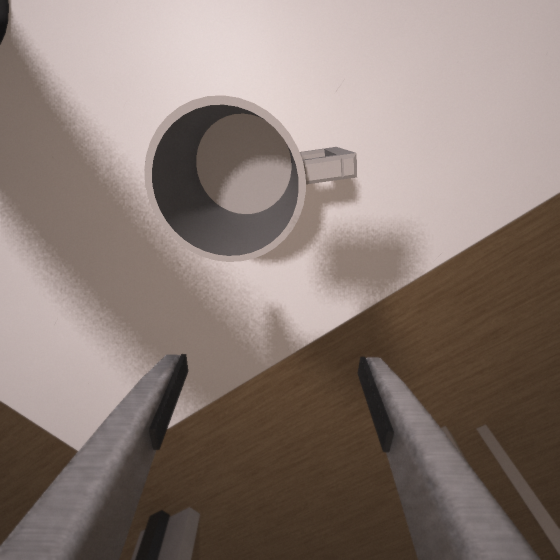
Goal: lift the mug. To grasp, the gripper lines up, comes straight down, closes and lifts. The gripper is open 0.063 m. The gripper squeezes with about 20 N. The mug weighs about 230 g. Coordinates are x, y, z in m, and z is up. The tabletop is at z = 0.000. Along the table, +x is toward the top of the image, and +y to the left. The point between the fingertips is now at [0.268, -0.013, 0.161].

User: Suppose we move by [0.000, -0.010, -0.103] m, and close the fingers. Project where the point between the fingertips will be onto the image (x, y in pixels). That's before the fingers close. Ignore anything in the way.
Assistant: [291, 259]

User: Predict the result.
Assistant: The fingers miss it, and close on air.
